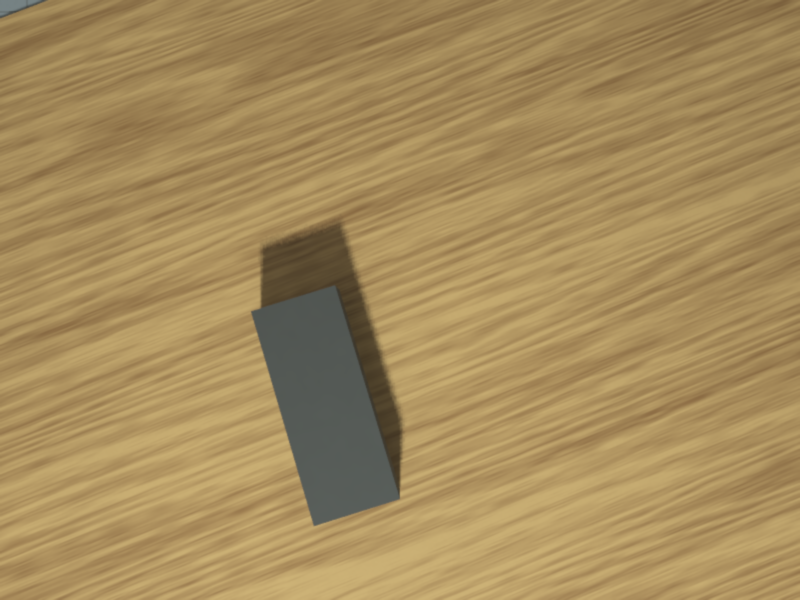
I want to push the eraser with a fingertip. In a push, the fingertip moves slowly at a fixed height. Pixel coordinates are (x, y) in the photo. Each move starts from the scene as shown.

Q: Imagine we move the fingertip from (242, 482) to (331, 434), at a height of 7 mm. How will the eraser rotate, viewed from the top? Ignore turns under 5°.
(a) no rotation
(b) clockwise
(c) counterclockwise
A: c

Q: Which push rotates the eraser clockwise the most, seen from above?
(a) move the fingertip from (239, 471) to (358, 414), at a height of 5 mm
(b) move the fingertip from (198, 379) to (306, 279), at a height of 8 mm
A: (b)

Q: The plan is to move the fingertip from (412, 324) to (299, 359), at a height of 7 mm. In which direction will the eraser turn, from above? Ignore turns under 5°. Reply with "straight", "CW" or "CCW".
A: CCW

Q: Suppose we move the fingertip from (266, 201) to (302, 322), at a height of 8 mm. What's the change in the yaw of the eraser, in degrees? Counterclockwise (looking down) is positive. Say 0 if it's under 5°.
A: 0

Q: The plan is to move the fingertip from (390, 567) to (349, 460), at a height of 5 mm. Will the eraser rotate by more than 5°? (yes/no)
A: no

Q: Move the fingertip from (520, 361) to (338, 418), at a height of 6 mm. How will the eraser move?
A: It slides, and turns clockwise by about 30° (seen from above).

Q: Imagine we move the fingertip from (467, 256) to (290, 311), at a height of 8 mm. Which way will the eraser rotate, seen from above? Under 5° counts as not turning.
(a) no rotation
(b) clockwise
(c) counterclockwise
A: c

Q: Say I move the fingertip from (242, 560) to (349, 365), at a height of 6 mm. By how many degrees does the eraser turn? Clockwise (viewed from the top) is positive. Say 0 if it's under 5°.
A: -44

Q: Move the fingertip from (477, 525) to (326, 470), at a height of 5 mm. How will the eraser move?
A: It slides, and turns clockwise by about 25° (seen from above).

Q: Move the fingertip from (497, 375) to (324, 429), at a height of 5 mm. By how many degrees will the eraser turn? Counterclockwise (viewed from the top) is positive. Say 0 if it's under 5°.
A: -38

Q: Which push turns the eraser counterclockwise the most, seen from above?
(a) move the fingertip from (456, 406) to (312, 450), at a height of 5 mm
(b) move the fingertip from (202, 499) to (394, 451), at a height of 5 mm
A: (b)
